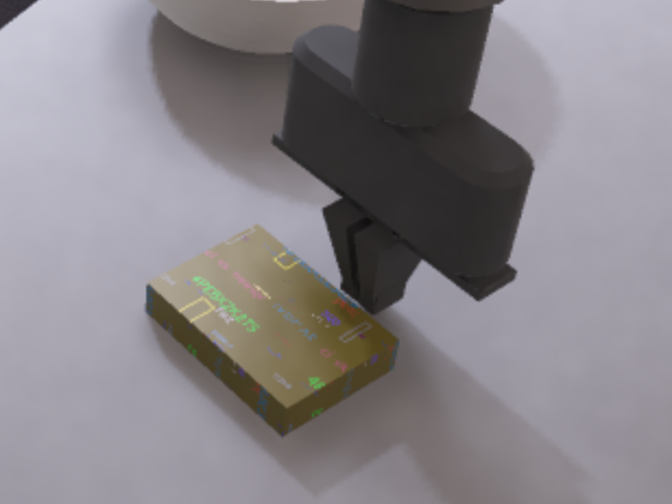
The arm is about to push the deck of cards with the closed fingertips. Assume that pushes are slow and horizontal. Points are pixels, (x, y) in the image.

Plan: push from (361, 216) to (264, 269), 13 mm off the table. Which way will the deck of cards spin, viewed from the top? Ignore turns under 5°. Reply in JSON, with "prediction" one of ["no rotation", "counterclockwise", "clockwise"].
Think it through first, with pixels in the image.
In the image, it goes mostly left.
The center of mass is at (269, 325). Projected to the push's height, it's at (270, 319).
The push's line passes above the center of mass.
Pushing left, above the center of mass, turns it counterclockwise.
Answer: {"prediction": "counterclockwise"}
